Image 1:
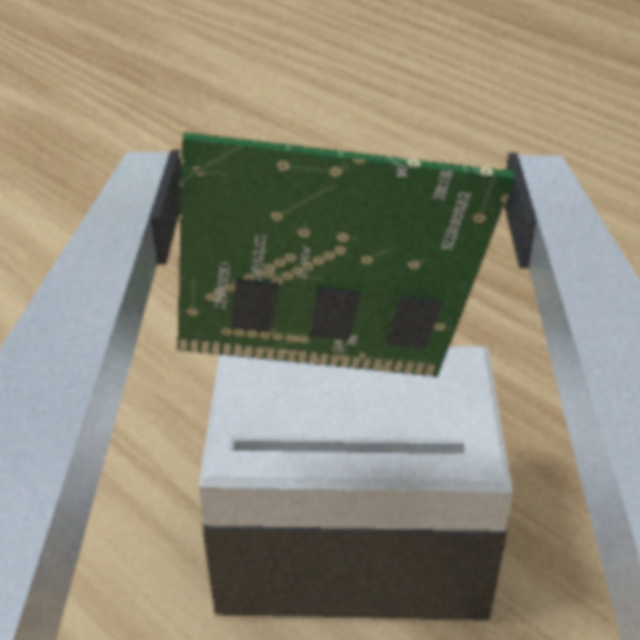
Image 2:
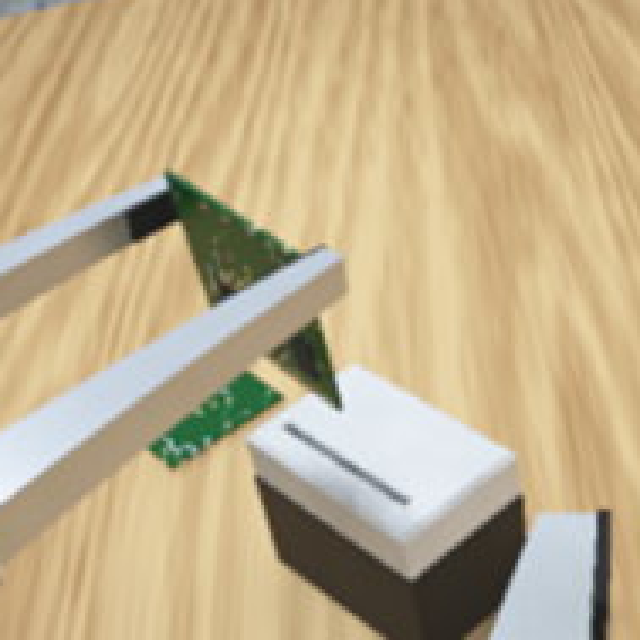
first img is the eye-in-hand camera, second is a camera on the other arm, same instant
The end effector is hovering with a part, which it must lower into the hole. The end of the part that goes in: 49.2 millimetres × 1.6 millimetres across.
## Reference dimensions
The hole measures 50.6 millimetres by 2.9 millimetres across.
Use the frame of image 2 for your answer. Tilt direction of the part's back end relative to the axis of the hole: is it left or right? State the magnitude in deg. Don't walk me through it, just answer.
left, 3°
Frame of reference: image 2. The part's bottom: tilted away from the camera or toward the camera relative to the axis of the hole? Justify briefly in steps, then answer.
If it were straight, the part would be seen about 54° from end-on
It's seen about 43° from end-on
Its back end leans 54 - 43 = 11° toward the camera, so its bottom points away from the camera
Answer: away
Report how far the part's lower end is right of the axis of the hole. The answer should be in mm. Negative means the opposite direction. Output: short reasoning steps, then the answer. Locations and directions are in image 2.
Bottom at [277, 364], hole at [343, 461]
Gap along the axis ≈ 34.8 mm
Pushed straight in, it lands at [301, 465]
Its miss has a component of 42.1 px left
Scale that way ≈ 3.71 px/mm
Offset = 42.1 / 3.71 = 11.3 mm
Answer: -11.3
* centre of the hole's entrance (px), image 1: [349, 445]
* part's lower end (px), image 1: [308, 361]
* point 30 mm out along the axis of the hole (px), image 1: [351, 348]
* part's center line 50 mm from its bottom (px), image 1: [348, 168]
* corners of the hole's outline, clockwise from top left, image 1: [233, 438], [465, 441], [466, 452], [232, 448]
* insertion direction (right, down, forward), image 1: [0.00, 0.80, 0.60]
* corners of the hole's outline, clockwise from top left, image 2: [281, 426], [289, 421], [412, 499], [403, 505]
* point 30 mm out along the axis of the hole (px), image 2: [325, 374]
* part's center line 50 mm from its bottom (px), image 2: [232, 219]
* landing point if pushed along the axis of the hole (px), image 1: [311, 476]
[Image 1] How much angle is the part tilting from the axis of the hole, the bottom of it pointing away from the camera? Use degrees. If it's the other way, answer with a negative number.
9
